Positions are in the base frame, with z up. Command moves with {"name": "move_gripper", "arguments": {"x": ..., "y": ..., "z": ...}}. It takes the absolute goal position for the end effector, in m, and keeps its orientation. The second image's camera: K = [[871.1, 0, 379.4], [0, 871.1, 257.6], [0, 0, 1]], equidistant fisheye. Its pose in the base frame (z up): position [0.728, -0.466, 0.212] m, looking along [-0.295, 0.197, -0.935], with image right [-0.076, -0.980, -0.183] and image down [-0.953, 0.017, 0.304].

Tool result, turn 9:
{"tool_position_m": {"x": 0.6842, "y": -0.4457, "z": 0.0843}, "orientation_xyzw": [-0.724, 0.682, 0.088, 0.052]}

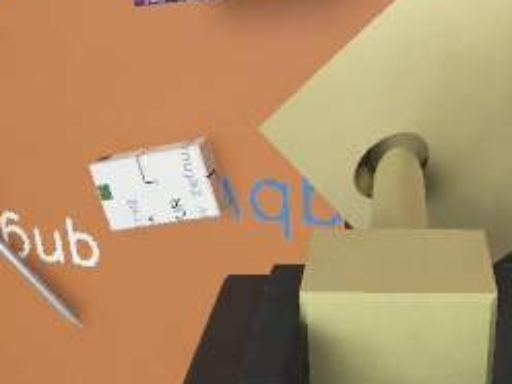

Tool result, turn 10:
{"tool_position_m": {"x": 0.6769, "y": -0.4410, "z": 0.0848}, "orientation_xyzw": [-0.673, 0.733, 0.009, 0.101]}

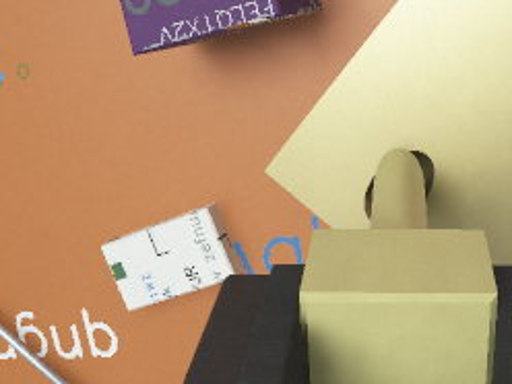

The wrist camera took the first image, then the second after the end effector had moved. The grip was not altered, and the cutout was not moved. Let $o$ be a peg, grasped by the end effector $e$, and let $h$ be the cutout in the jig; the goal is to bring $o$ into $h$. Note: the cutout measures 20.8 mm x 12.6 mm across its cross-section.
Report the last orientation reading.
[-0.673, 0.733, 0.009, 0.101]
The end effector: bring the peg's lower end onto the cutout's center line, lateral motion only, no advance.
{"name": "move_gripper", "arguments": {"x": 0.6762, "y": -0.4404, "z": 0.0848}}
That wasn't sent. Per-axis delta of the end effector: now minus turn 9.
{"x": -0.0073, "y": 0.0047, "z": 0.0005}
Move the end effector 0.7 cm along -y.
{"name": "move_gripper", "arguments": {"x": 0.6769, "y": -0.4480, "z": 0.0848}}
